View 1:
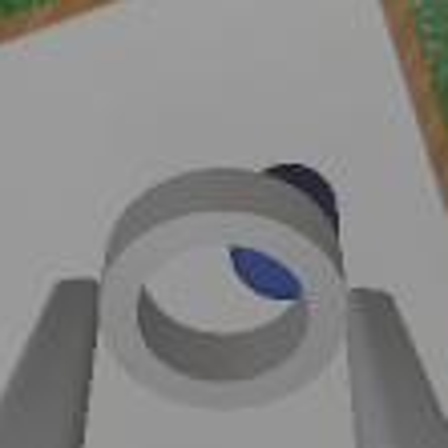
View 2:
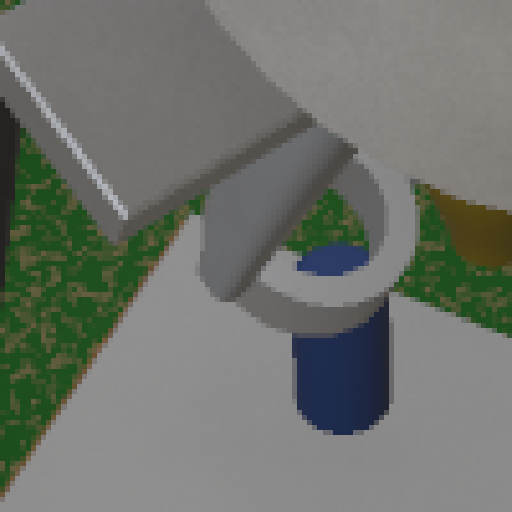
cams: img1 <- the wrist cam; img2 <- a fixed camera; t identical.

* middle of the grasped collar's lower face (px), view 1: [223, 268]
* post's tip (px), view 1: [283, 249]
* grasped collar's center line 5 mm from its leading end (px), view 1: [223, 298]
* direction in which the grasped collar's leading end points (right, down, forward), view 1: [0.01, -0.62, 0.78]
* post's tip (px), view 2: [339, 277]
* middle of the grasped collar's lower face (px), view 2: [300, 241]
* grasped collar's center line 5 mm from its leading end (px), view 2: [311, 221]
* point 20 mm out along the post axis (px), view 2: [335, 158]
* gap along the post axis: 10.5 mm
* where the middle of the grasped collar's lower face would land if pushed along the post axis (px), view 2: [302, 302]
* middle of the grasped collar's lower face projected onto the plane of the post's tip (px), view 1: [230, 246]
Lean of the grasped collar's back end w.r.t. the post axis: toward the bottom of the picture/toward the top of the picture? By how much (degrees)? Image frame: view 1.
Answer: 21 degrees down
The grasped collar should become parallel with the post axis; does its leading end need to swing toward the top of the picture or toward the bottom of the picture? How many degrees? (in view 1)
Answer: 21 degrees down
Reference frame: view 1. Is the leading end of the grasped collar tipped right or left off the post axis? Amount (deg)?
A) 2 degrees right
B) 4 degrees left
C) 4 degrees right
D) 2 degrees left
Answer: B
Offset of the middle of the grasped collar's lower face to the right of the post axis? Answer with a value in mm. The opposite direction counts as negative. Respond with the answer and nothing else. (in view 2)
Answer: -4.4
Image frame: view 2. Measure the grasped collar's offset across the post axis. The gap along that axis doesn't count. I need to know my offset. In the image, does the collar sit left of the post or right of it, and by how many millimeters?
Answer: Left of it, 4.4 mm
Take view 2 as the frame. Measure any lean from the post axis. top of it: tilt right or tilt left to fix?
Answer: left
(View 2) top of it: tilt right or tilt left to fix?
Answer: left
